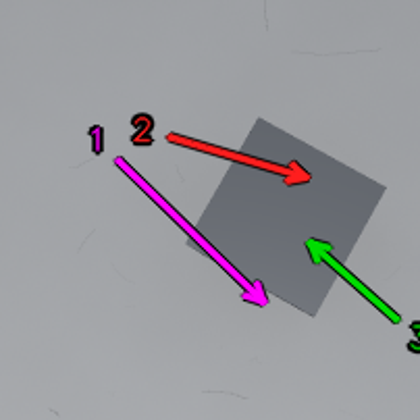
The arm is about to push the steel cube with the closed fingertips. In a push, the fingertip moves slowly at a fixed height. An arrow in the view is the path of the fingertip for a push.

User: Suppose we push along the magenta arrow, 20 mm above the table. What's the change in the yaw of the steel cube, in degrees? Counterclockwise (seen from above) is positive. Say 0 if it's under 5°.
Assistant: 60
